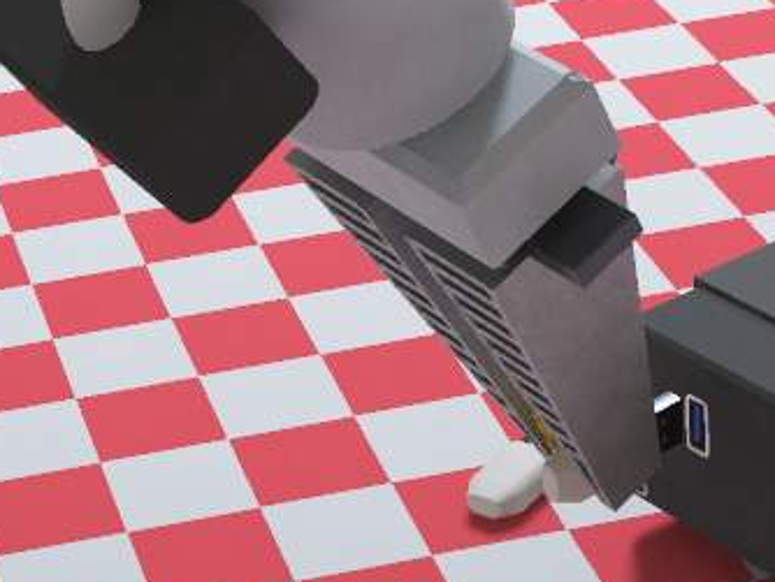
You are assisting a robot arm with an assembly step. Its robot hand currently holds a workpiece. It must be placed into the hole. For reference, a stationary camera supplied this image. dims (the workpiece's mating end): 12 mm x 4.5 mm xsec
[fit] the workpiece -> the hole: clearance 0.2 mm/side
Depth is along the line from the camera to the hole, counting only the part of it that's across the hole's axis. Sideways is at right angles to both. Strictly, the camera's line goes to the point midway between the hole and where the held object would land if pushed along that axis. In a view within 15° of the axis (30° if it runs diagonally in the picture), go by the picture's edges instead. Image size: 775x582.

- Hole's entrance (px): [697, 425]
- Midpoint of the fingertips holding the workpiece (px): [608, 469]
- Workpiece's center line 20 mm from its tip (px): [607, 453]
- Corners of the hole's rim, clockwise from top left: [689, 397], [704, 406], [705, 453], [689, 444]
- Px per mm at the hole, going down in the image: 4.5
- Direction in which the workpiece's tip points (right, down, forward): [0.85, -0.37, 0.37]
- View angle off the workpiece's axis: 60.3°
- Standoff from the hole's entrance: 6 mm
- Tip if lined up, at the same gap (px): [676, 435]
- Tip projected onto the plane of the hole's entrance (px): [697, 405]
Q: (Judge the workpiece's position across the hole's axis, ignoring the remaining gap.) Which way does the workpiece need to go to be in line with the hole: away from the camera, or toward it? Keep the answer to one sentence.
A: It needs to go away from the camera.
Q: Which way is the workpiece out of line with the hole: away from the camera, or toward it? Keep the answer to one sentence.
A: It is out of line toward the camera.
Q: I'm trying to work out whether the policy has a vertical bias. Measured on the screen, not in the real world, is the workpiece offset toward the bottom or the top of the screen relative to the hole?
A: Top
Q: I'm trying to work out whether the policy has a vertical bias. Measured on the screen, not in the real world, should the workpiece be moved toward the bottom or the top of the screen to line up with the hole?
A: Bottom
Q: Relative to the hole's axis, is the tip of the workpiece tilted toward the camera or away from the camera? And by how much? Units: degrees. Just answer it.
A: 5.8° toward
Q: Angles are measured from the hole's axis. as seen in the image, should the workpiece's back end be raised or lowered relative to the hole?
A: it should be raised.
